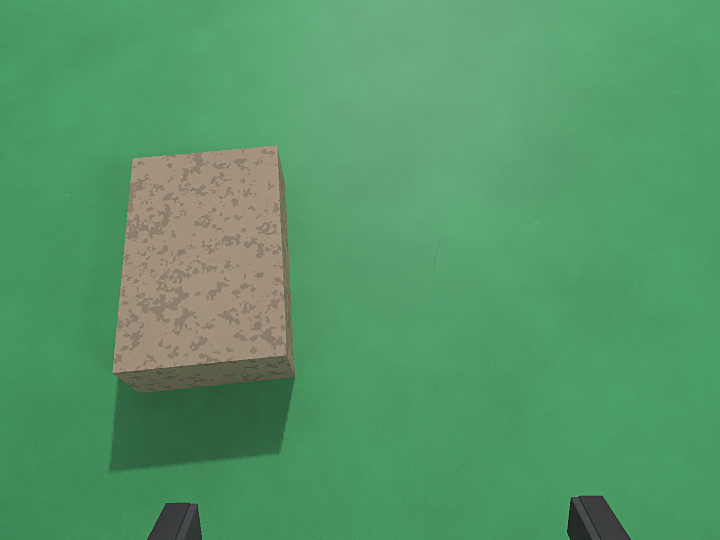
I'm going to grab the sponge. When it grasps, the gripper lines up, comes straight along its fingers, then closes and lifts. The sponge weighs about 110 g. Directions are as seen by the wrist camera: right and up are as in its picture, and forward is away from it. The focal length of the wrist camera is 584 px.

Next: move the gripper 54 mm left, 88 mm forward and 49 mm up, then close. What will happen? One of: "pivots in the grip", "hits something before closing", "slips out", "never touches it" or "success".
success

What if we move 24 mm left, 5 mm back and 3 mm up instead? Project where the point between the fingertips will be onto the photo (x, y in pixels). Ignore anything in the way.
(274, 511)
